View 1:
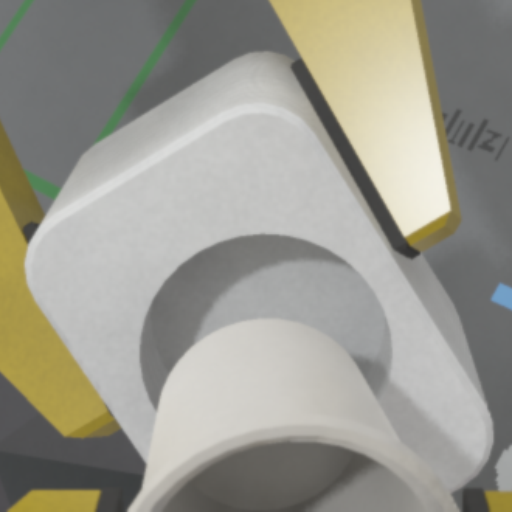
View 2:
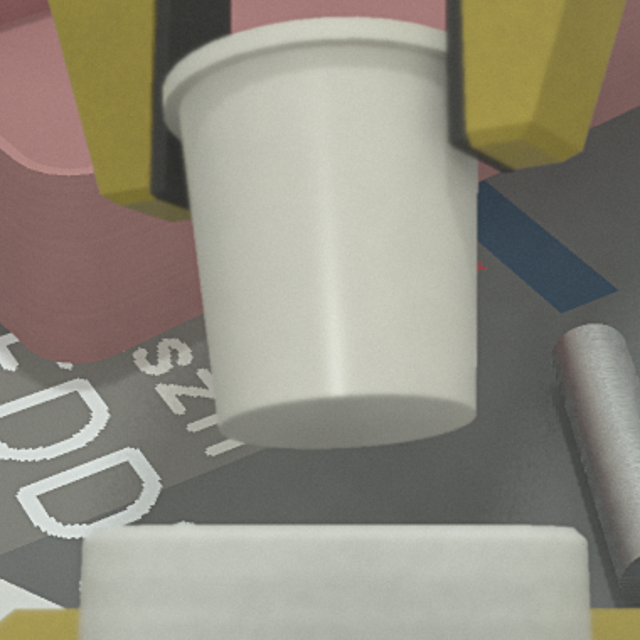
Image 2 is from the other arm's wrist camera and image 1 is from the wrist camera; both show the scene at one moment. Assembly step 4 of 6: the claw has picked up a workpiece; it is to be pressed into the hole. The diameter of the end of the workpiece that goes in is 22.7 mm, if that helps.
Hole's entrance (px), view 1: (265, 355)
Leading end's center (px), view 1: (264, 417)
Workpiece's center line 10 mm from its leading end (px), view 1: (272, 464)
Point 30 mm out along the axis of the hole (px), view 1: (259, 477)
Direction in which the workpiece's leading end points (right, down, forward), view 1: [-0.10, -0.24, 0.97]
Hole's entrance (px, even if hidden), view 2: (329, 539)
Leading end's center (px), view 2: (347, 423)
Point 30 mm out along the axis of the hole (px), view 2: (330, 198)
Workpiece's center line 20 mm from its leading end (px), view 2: (334, 210)
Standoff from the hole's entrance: 10 mm
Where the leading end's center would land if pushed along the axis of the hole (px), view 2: (347, 540)
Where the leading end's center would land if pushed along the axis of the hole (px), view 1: (266, 380)
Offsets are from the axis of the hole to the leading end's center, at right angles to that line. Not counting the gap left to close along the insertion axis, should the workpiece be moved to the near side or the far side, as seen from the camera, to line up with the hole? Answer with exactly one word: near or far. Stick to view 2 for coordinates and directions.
near
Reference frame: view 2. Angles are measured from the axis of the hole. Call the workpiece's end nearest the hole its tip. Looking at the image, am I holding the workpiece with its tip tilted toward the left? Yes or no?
No
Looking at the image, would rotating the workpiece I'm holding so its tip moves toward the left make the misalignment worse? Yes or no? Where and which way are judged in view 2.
No
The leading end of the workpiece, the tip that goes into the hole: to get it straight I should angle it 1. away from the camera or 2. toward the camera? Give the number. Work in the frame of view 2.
1
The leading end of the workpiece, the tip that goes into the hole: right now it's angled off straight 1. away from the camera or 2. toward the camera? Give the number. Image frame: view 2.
2
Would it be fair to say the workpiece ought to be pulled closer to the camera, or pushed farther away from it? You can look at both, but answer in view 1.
pulled
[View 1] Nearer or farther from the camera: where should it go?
nearer
